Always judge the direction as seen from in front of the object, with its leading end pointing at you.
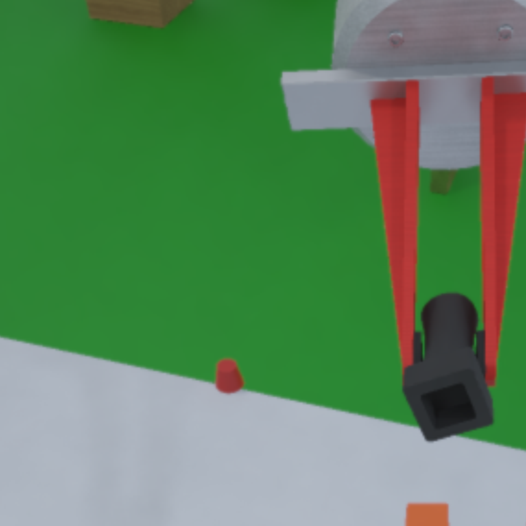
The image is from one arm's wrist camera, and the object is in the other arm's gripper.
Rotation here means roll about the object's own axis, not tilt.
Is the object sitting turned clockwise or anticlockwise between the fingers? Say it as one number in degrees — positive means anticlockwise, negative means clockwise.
20
